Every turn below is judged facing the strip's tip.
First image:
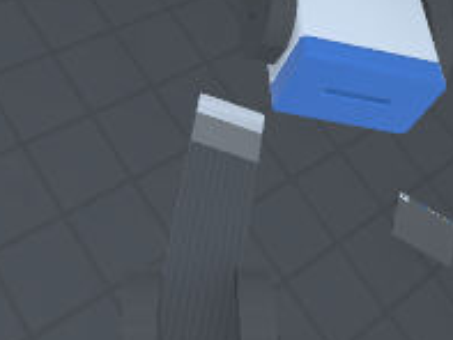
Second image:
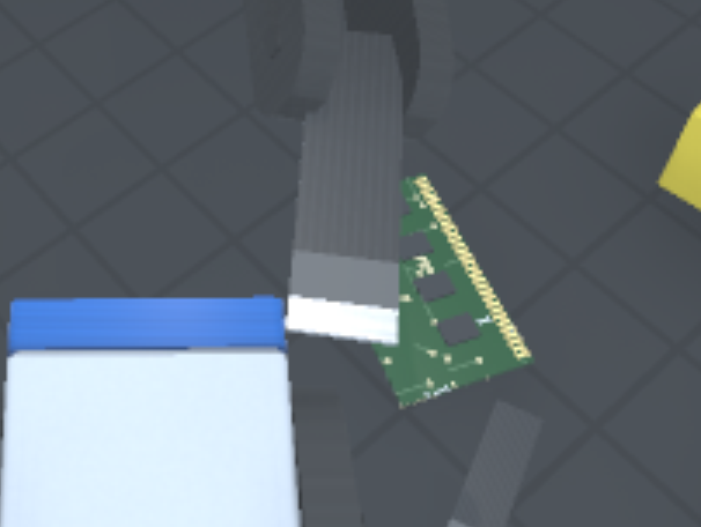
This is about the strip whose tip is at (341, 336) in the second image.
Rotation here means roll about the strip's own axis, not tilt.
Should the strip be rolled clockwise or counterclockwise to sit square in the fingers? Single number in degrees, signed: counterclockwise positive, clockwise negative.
-19.4

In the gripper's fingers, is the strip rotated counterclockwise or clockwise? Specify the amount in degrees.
counterclockwise, 19.4°
